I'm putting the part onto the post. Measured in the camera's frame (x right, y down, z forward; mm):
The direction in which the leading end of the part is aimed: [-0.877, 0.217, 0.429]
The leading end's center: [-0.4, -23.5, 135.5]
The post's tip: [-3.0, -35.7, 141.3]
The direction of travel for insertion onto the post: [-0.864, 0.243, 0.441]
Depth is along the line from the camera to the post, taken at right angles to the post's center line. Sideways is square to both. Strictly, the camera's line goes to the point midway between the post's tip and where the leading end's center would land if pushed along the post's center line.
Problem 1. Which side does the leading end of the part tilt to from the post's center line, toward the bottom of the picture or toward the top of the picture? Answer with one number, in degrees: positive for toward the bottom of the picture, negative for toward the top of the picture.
-2
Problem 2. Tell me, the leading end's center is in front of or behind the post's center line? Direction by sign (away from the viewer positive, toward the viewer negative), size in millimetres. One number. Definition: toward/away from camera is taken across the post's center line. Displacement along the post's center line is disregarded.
-8.2
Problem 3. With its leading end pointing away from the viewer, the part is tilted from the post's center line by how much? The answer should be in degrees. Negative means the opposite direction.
0
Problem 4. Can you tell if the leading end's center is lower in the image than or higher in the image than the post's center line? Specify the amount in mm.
Lower, 10.9 mm
